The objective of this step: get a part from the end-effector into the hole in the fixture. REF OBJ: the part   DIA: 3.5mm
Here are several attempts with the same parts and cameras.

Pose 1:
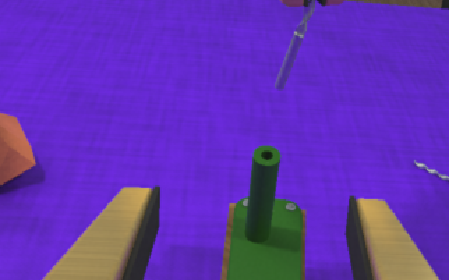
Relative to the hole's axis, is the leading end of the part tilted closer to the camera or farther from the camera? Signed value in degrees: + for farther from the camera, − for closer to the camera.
-2
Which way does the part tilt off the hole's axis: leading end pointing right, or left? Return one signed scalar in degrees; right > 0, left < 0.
-10
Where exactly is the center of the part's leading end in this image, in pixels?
(279, 87)

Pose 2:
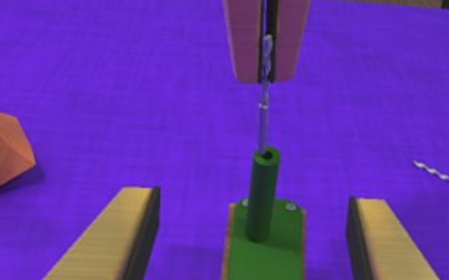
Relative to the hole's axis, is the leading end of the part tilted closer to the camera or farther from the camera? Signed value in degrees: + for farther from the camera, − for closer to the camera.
+1
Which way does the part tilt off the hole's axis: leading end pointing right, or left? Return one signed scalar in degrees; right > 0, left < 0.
+2
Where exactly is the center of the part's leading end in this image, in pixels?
(261, 151)

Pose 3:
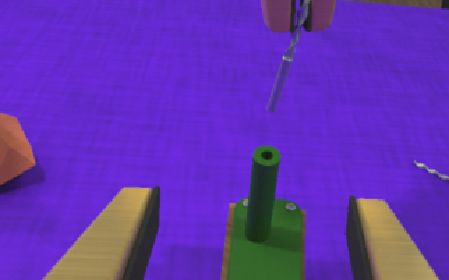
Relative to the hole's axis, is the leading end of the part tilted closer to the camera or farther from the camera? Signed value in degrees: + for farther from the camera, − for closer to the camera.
-3
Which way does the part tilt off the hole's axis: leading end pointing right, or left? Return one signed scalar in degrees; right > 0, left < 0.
-8
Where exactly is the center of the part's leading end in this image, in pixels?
(271, 110)

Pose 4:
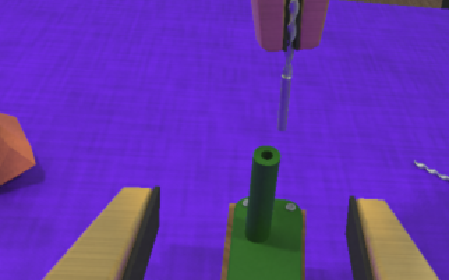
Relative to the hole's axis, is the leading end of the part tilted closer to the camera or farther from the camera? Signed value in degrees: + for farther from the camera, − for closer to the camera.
-2
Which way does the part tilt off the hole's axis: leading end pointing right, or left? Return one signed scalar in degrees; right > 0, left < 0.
+2
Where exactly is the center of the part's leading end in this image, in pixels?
(281, 128)

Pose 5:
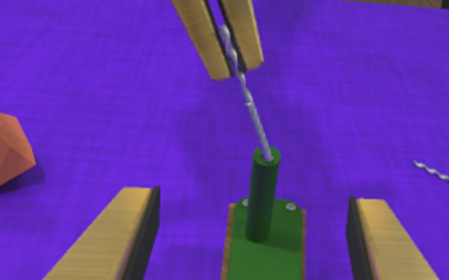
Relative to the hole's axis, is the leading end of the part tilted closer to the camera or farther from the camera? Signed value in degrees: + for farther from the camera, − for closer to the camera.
-19
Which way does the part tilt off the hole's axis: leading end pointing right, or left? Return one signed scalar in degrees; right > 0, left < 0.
+24
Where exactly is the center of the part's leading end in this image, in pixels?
(269, 160)

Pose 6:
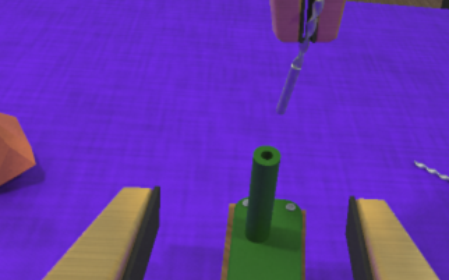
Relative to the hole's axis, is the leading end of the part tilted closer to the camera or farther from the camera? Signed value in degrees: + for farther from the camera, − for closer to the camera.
+6
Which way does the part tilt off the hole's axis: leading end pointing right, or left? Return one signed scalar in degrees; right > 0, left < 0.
-8
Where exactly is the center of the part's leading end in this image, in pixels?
(280, 111)

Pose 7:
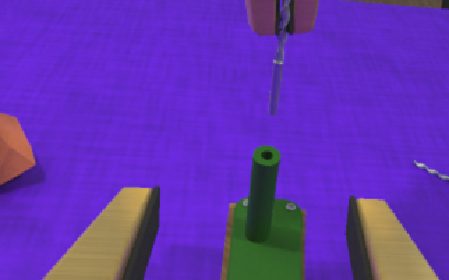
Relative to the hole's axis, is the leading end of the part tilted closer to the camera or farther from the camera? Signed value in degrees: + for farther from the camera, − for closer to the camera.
0
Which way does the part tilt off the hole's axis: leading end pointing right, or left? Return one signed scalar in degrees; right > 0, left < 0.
0
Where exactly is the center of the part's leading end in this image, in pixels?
(272, 112)

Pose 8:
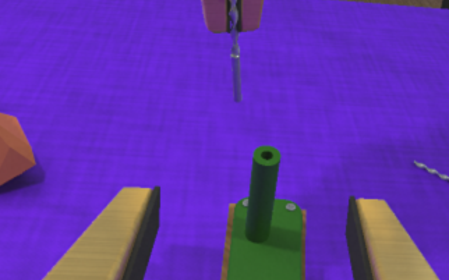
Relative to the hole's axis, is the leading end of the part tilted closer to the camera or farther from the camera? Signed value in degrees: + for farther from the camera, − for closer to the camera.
+1
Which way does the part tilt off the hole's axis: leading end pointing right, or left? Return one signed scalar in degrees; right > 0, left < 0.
+5
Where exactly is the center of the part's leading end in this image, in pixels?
(237, 100)
